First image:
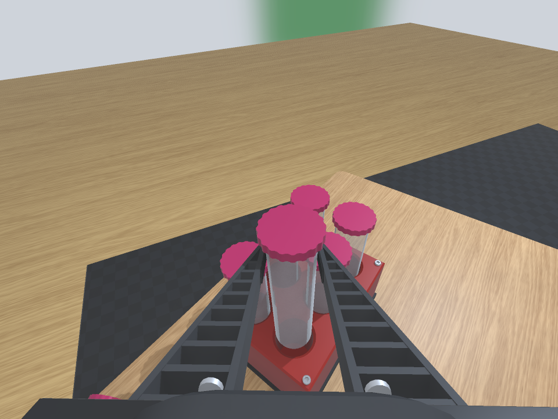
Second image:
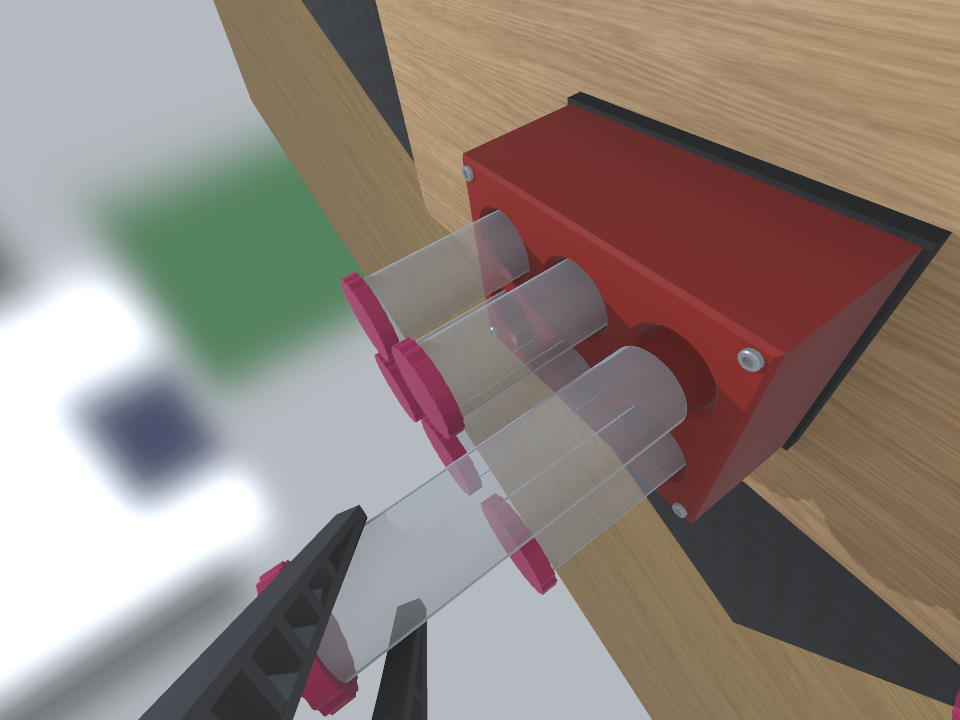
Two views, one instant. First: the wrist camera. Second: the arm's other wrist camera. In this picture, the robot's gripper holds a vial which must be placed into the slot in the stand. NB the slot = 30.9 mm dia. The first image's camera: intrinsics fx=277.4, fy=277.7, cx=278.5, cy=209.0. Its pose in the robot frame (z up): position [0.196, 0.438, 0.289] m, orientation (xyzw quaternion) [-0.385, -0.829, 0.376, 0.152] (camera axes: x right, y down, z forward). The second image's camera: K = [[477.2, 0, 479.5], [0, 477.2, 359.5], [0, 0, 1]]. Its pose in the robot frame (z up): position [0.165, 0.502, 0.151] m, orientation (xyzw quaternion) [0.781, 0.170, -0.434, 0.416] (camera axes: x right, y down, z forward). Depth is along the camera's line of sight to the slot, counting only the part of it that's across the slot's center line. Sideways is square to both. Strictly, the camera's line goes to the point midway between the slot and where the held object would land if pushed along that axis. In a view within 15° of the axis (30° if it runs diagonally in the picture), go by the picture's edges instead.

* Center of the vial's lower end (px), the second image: x=650, y=384
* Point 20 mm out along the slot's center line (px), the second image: x=619, y=406
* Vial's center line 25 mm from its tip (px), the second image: x=589, y=428
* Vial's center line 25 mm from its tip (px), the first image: x=293, y=315
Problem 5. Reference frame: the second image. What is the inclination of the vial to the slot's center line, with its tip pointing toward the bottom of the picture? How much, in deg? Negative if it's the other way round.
0
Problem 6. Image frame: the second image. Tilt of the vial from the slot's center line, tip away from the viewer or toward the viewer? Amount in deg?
0 degrees
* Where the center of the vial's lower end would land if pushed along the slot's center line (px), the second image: x=666, y=373
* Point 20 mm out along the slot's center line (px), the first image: x=294, y=323
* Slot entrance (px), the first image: x=294, y=335
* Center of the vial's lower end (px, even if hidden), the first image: x=293, y=330
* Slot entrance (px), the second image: x=667, y=371
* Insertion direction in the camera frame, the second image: [0.82, -0.50, 0.28]
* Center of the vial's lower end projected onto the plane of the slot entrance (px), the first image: x=293, y=334
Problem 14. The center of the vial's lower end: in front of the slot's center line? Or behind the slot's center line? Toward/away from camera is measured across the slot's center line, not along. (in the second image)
Behind
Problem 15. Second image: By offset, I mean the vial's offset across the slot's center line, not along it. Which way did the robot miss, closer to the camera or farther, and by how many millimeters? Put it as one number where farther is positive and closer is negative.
+1.0 mm
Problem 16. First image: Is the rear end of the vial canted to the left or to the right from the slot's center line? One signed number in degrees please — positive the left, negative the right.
0
